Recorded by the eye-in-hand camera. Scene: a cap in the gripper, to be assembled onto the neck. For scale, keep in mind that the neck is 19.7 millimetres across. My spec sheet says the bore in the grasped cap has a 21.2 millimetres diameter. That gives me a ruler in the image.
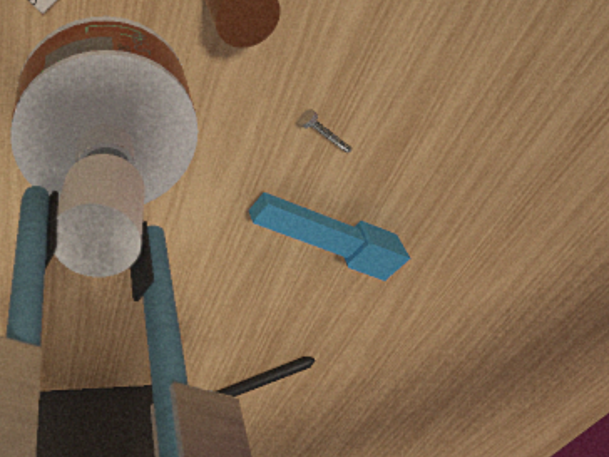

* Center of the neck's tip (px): x=105, y=167
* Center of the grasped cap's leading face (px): x=104, y=189
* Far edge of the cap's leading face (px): x=105, y=222
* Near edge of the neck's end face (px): x=104, y=142
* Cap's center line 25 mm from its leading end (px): x=95, y=238
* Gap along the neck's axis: 1.79 cm
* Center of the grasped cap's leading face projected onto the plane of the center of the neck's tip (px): x=102, y=155

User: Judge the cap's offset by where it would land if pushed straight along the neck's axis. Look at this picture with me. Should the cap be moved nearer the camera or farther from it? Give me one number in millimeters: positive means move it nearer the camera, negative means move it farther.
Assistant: -5.0 mm

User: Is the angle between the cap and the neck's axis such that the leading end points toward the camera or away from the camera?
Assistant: Away

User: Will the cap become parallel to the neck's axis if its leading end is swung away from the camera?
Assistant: No

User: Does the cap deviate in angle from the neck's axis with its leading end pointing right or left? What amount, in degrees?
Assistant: Right, 7°

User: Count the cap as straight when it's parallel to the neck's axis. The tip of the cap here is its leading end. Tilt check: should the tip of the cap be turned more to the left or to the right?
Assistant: left
